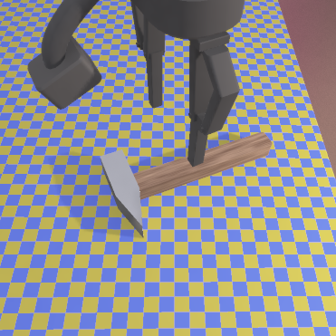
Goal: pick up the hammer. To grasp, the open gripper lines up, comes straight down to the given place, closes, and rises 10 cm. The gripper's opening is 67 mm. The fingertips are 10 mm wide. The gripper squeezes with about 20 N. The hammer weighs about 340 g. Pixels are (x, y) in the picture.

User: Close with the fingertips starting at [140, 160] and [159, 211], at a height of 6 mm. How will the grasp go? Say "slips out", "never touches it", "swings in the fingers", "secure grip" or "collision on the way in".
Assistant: secure grip
